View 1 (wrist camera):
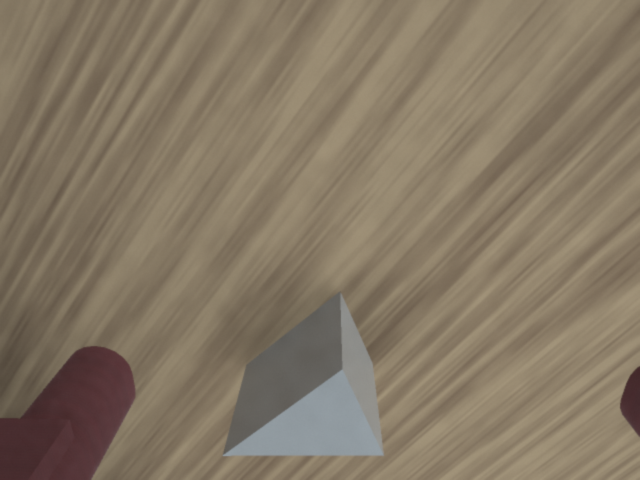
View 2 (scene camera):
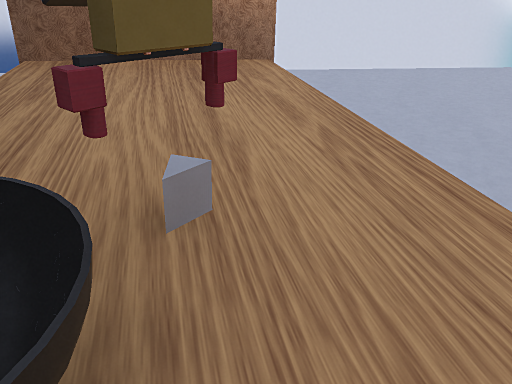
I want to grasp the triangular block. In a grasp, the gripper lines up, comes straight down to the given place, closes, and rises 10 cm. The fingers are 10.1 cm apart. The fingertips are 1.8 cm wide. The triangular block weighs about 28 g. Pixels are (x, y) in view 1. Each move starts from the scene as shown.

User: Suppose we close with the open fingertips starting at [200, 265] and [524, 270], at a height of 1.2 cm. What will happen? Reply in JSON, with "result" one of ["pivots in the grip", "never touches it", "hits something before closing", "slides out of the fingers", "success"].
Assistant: {"result": "never touches it"}

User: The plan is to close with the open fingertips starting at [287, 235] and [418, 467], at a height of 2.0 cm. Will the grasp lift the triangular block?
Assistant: Yes

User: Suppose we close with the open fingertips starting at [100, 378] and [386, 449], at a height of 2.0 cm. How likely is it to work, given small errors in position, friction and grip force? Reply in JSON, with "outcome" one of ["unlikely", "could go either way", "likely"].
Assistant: {"outcome": "could go either way"}
